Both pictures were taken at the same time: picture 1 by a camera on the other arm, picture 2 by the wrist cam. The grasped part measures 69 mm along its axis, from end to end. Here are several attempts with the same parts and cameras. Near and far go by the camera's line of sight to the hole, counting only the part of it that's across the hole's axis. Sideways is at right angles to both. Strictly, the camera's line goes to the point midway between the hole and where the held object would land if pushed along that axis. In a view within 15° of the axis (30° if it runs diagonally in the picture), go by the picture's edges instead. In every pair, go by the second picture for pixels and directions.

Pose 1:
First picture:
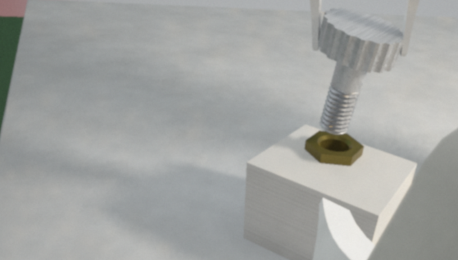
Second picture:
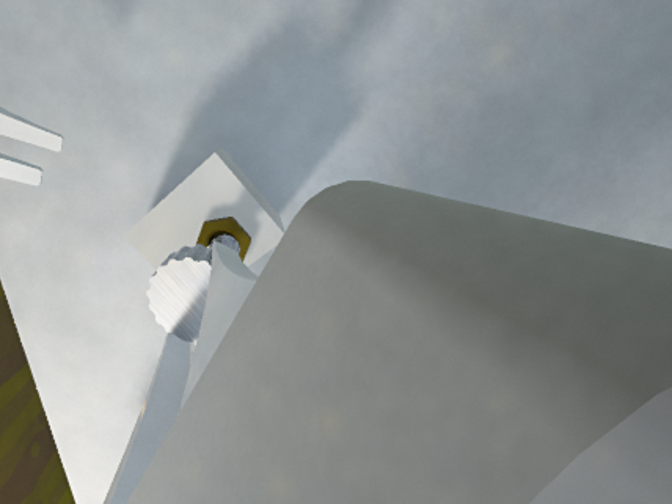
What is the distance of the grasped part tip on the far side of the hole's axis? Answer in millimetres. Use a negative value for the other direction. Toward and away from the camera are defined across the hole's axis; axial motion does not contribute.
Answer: -2.4
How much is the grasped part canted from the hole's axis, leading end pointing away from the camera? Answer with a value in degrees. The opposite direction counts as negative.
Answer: -5

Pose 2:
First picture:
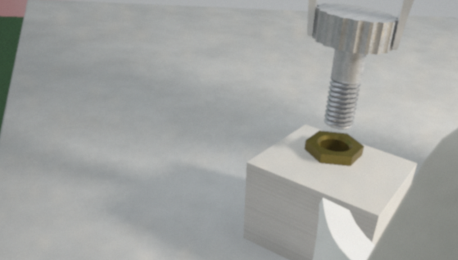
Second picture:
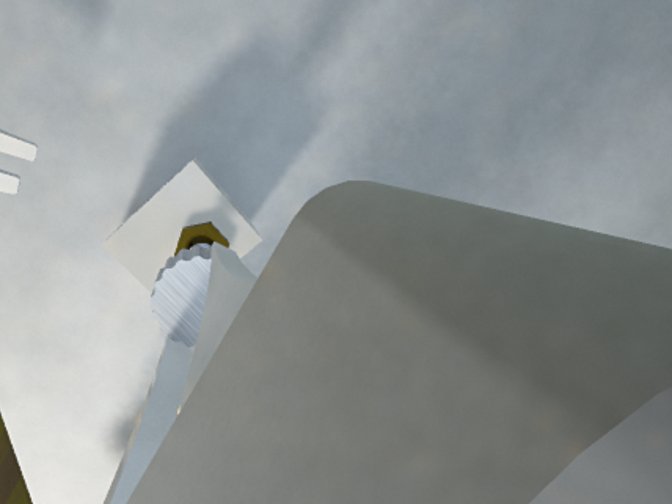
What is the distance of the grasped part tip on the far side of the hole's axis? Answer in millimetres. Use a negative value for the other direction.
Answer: -0.1
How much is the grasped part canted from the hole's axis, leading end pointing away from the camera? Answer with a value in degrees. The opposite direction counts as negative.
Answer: 0

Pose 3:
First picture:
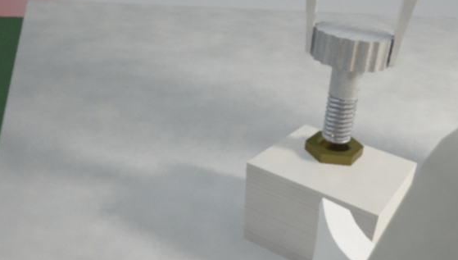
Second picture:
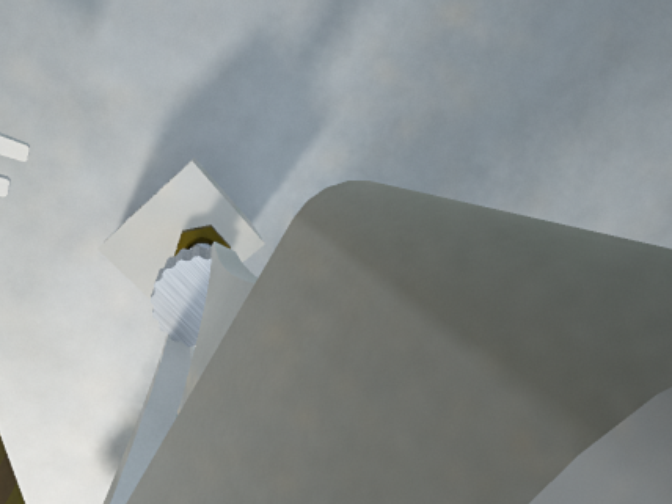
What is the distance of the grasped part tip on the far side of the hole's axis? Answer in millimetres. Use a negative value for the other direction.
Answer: 0.0
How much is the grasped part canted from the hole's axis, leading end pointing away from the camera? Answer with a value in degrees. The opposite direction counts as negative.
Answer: 0

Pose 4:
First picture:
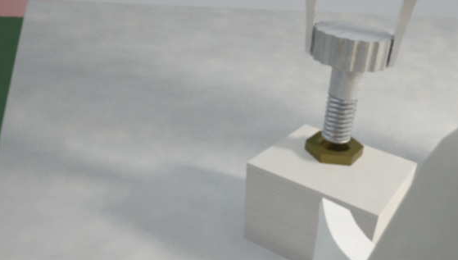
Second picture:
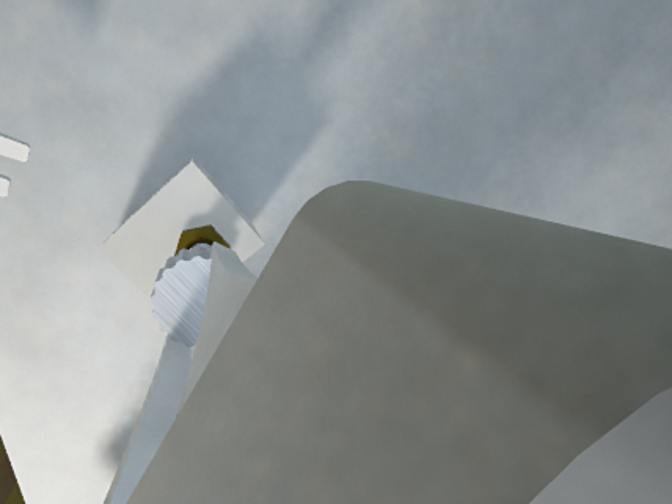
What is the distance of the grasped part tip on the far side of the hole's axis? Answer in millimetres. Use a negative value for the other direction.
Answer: -0.1
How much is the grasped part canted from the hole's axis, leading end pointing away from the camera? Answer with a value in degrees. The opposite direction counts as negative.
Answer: 0

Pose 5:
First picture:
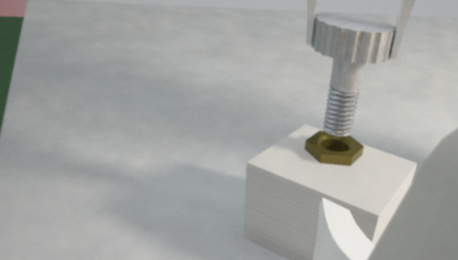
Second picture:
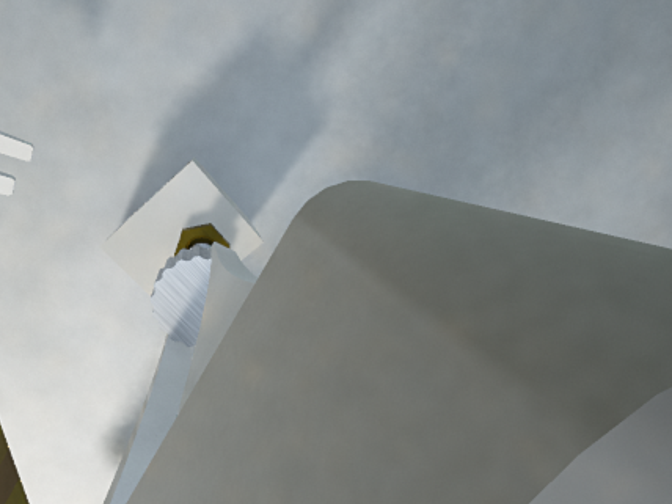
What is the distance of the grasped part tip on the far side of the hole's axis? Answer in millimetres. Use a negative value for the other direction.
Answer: 0.0
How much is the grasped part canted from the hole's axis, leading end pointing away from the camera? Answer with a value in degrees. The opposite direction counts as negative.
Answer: 0

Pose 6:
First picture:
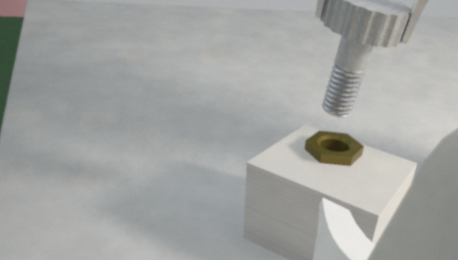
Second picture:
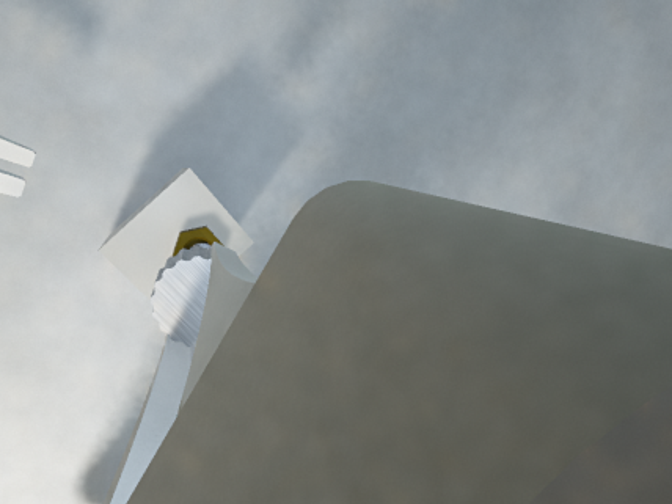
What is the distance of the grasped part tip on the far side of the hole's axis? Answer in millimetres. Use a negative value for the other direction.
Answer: -3.7
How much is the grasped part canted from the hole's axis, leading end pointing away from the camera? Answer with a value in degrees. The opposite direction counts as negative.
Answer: 0
